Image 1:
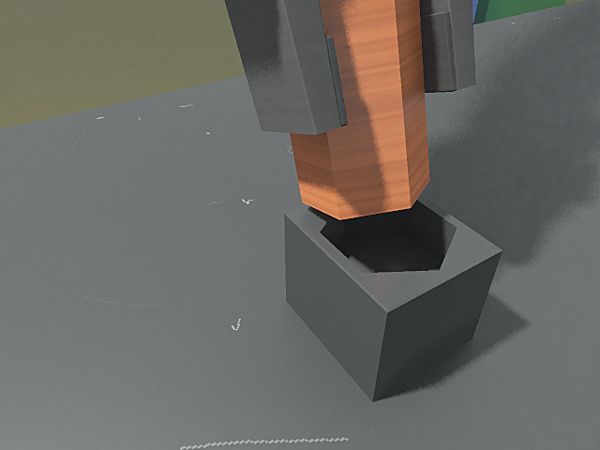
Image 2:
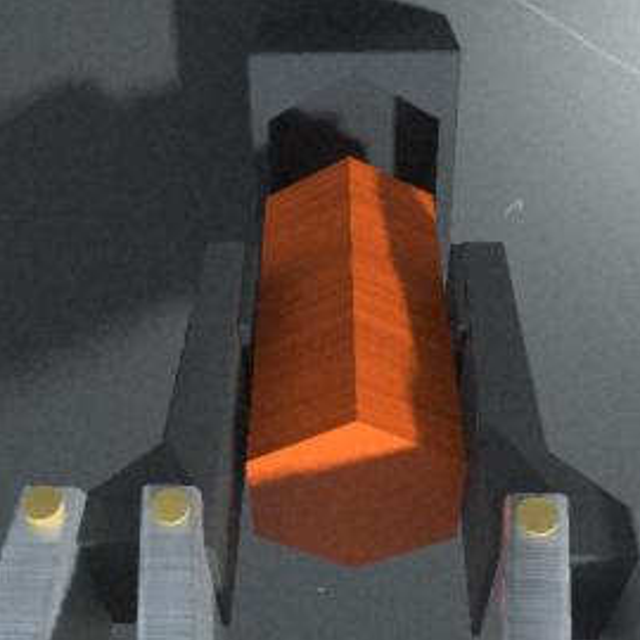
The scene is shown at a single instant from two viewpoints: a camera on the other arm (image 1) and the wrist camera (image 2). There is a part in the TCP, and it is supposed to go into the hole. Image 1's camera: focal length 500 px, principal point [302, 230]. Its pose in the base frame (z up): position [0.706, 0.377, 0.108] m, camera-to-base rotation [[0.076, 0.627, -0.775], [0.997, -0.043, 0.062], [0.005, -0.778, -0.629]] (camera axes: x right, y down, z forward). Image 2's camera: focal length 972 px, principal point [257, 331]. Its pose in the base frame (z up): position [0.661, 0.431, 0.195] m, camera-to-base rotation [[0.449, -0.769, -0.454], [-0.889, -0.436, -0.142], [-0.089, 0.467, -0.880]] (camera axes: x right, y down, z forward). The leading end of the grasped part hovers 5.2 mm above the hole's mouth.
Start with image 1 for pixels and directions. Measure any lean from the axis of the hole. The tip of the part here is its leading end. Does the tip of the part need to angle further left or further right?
Further left
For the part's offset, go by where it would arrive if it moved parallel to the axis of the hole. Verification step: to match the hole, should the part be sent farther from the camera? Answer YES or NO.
NO
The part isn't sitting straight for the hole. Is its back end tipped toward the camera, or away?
Away
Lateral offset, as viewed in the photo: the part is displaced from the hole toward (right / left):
Left
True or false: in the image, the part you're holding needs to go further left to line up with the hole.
False
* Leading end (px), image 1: [365, 191]
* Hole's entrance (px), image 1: [388, 230]
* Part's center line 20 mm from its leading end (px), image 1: [356, 111]
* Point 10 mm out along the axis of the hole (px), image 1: [393, 196]
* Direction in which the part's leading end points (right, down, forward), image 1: [0.17, 0.88, 0.44]
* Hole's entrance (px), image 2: [352, 168]
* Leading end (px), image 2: [348, 234]
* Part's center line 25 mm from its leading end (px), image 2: [351, 334]
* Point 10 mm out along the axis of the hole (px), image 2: [352, 187]
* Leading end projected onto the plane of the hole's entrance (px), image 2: [348, 223]
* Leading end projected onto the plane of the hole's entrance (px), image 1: [363, 208]
